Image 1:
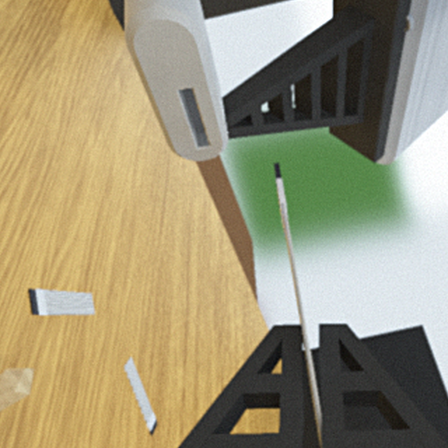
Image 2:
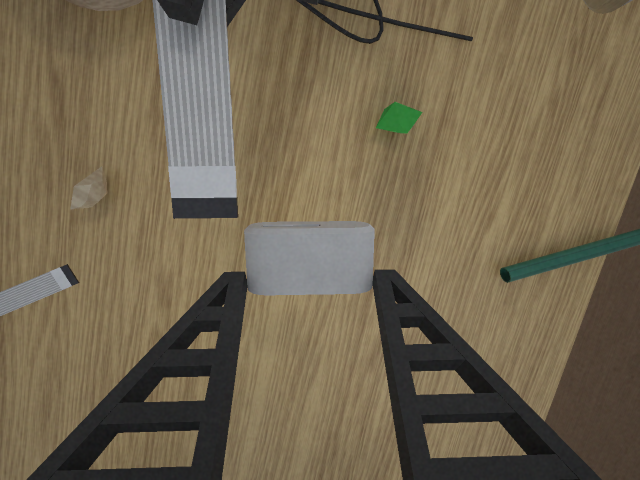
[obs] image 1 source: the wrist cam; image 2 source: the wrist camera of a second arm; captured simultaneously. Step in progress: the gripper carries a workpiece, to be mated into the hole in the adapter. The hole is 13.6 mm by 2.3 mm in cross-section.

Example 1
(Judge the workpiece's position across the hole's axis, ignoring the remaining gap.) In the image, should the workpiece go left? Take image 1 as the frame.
Yes
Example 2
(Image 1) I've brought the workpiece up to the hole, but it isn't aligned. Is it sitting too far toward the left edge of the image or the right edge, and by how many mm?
The right edge, 13.9 mm
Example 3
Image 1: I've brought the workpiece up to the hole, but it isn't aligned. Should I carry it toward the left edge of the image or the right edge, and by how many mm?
The left edge, 13.9 mm
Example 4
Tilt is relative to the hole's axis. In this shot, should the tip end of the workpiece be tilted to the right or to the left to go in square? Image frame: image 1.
It should be tilted to the left.
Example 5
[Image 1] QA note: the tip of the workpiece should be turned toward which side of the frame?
Left
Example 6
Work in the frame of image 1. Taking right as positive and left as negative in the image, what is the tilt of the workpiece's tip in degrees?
2°
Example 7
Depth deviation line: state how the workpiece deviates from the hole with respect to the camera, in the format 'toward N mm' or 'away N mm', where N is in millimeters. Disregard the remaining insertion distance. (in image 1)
away 15.5 mm
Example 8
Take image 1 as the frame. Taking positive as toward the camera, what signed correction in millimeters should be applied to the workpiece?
+15.5 mm
